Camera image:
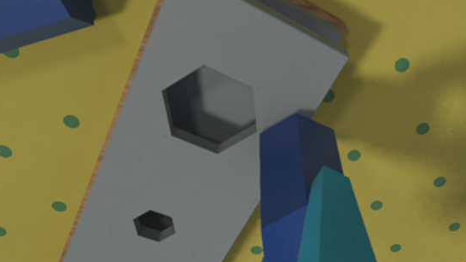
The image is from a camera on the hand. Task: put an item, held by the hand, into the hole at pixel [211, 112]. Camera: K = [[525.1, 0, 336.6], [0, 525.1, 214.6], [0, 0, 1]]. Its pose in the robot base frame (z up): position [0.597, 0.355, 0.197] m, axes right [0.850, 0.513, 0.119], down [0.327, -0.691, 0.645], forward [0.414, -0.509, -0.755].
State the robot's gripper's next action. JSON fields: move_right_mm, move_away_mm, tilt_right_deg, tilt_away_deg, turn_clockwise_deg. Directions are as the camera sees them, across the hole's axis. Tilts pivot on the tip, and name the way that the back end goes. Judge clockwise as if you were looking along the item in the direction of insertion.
{"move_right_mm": -30.5, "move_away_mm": -13.3, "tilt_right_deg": 0, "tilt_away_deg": 0, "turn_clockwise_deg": 1}

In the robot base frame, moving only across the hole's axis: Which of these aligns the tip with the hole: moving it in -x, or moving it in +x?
-x

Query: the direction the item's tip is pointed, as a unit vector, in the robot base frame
[0.00, 0.00, -1.00]

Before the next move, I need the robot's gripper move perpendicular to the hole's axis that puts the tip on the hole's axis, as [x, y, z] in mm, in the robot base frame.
[-33.3, -1.2, 0.0]

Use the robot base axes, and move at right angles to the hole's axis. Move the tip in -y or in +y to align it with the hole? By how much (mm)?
-y, 1.2 mm
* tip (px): [297, 149]
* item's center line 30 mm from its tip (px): [303, 200]
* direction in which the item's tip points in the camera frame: [-0.12, -0.65, 0.75]
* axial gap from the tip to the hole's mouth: 2.5 mm
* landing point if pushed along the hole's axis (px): [297, 146]
